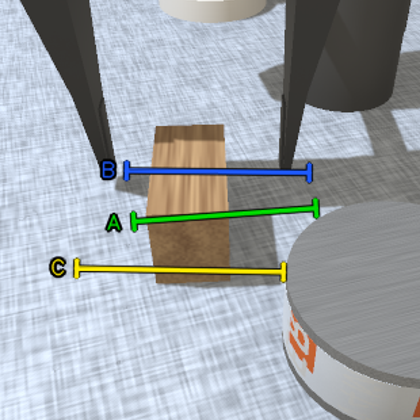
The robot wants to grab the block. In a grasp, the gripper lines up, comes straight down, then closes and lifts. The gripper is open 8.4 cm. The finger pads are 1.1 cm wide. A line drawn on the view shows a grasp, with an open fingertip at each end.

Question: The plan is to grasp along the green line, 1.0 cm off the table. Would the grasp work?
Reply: Yes
